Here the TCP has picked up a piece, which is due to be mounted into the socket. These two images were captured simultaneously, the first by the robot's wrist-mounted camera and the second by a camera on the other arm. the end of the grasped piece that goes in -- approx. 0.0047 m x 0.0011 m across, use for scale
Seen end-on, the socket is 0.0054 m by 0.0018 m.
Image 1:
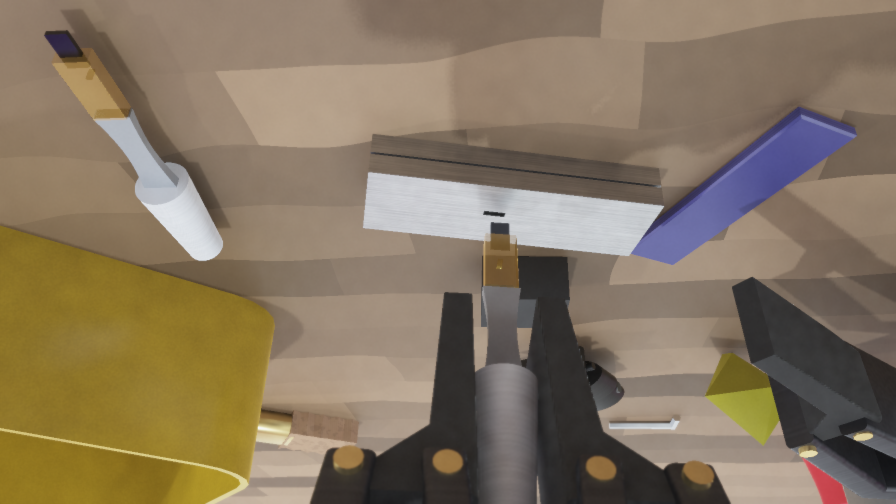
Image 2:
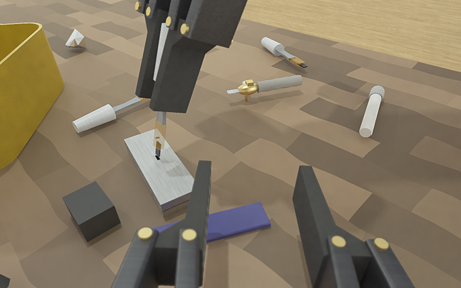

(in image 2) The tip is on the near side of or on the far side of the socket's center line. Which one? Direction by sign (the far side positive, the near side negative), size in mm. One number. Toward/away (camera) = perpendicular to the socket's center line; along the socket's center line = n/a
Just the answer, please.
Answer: -1.3
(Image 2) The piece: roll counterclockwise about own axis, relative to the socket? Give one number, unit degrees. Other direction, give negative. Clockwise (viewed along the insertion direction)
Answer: 6
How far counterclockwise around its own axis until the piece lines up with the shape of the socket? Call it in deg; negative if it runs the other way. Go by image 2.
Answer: -6
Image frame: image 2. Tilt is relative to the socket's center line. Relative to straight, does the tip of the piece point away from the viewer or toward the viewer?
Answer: toward
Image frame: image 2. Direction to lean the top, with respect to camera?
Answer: Toward the camera.
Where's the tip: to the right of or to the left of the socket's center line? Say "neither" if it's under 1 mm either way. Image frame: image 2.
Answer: neither
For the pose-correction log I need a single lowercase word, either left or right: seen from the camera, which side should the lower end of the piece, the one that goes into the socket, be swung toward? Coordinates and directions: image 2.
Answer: right
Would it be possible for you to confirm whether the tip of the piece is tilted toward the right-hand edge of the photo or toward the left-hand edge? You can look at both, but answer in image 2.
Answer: It is tilted toward the left-hand edge.
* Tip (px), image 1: (499, 224)
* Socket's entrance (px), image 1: (494, 213)
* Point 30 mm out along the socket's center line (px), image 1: (494, 321)
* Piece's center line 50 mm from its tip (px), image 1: (503, 383)
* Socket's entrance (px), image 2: (157, 157)
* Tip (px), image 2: (157, 155)
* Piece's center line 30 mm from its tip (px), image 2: (161, 112)
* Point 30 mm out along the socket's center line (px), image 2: (148, 119)
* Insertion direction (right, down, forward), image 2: [0.04, 0.79, 0.61]
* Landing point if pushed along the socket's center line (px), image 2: (158, 158)
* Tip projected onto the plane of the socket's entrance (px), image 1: (499, 214)
